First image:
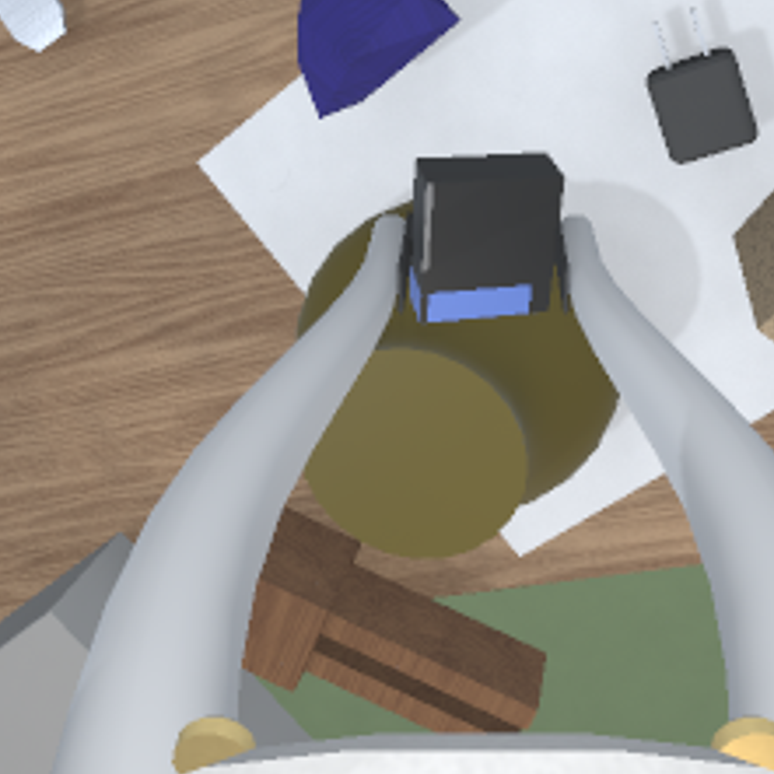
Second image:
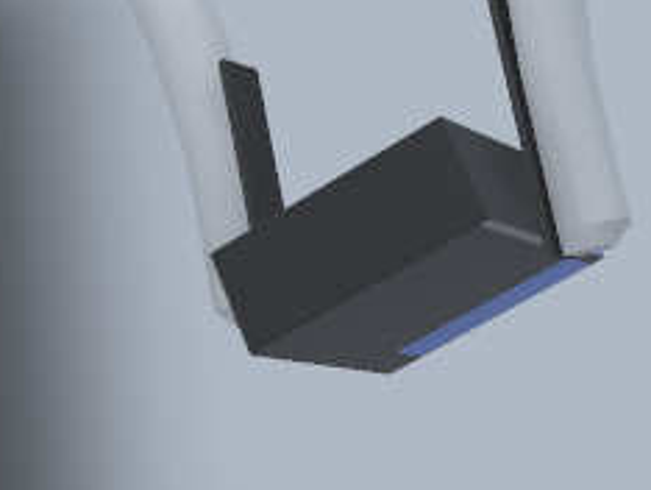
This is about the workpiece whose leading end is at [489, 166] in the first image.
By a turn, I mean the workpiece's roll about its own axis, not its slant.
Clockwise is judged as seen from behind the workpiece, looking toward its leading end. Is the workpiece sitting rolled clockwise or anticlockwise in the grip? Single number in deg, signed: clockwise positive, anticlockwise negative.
+15
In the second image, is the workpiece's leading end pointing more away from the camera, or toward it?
Toward
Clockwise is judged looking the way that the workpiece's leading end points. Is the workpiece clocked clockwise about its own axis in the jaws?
Yes
